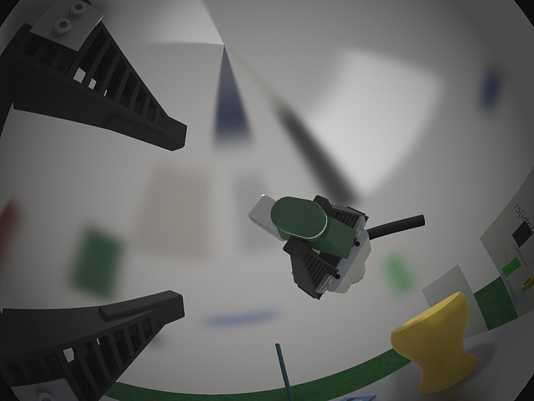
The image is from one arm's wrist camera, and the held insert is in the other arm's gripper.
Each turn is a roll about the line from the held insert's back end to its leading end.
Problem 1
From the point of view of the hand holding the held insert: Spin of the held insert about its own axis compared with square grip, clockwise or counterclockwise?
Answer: clockwise
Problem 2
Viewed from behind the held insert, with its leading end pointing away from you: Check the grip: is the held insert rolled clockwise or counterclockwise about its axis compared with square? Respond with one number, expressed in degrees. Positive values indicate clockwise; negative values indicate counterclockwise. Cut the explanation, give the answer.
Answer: 13
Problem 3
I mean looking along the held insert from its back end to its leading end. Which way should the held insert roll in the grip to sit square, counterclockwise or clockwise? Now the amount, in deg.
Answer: 13 degrees counterclockwise
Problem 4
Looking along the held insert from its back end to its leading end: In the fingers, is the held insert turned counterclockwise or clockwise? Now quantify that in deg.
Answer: 13 degrees clockwise
